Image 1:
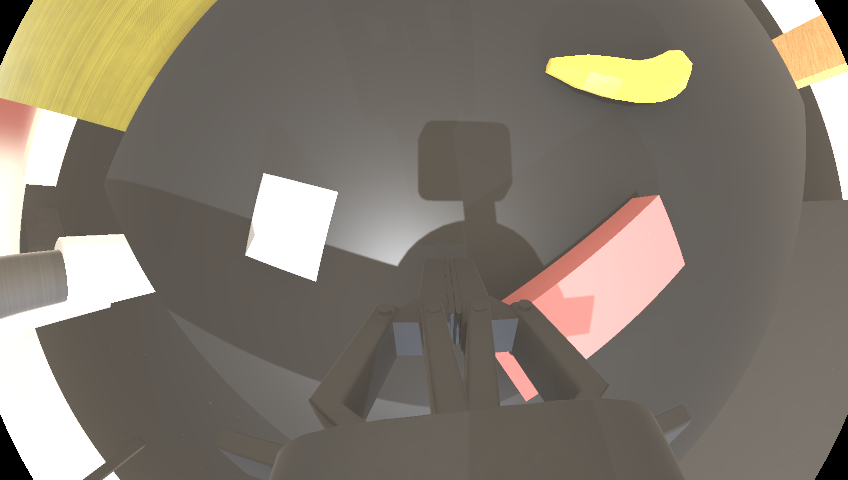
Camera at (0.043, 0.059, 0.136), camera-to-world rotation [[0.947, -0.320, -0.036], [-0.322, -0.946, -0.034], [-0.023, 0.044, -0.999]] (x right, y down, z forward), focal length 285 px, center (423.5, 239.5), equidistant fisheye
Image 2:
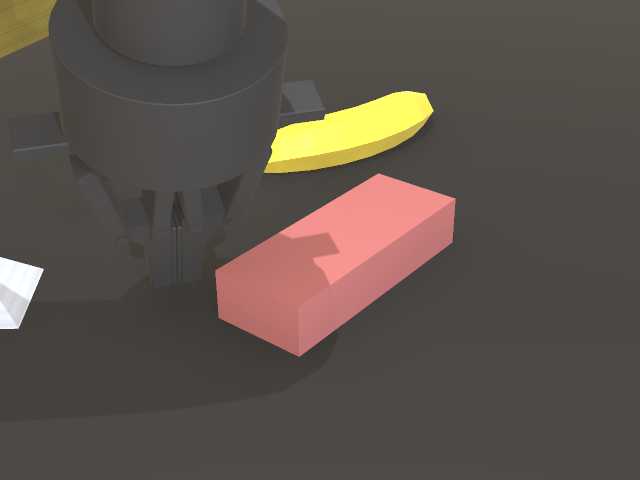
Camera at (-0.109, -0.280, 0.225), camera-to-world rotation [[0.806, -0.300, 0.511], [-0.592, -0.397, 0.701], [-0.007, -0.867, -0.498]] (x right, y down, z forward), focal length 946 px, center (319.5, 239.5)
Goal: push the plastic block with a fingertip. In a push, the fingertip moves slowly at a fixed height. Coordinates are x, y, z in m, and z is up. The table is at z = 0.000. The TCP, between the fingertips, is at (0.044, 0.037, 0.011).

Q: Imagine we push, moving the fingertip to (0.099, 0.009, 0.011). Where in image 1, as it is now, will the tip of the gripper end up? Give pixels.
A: (572, 289)

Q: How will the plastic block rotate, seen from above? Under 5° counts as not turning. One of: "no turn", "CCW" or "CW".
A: CCW

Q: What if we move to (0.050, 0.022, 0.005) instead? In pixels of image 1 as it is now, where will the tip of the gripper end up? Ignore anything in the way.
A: (468, 297)

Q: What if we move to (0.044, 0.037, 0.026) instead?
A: (450, 279)
